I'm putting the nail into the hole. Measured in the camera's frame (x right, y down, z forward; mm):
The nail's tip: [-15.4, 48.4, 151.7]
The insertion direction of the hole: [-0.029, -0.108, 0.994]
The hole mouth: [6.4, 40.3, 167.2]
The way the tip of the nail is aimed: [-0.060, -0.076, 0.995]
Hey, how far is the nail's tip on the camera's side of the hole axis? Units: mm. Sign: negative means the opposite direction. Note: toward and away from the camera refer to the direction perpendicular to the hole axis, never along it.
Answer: -6
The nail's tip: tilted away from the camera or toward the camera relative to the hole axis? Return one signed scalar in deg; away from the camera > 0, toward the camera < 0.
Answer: 2
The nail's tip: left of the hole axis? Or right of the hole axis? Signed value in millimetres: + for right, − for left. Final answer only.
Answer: -22
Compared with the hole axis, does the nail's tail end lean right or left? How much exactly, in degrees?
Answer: 2° right
